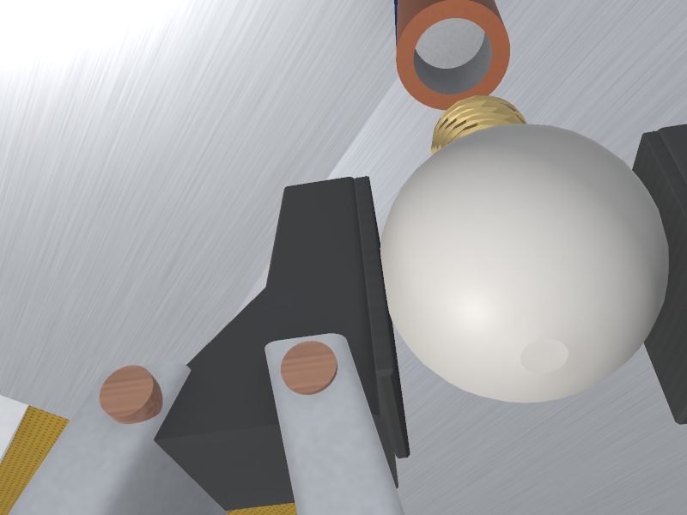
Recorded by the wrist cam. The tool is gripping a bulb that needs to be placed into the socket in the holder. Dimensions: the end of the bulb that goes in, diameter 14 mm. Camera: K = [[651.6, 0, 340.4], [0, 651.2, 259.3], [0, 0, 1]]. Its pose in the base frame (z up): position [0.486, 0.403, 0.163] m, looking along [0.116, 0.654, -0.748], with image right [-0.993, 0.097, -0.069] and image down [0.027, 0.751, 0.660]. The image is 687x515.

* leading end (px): (478,139)
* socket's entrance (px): (452,57)
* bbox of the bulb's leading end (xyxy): [432, 94, 526, 180]
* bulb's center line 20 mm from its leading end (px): (499,209)
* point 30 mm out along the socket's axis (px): (464,126)
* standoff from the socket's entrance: 37.4 mm
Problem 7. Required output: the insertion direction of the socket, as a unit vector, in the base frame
[0.00, 0.08, -1.00]
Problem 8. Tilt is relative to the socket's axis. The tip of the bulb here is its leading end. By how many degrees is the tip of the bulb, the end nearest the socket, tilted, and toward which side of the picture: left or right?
2° to the left
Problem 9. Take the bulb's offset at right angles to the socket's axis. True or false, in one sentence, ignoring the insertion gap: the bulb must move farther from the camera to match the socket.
True, it must move farther from the camera.
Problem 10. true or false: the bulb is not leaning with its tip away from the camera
false
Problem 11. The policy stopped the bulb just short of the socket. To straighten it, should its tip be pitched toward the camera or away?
Its tip should be pitched toward the camera.
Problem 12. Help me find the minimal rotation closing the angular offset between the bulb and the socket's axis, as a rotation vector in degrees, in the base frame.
[-2, 2, 0]
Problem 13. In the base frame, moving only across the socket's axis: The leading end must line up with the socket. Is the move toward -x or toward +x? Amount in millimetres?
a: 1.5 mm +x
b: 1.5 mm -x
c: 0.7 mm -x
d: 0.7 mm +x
a
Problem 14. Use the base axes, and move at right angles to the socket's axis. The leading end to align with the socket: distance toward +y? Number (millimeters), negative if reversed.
1.3
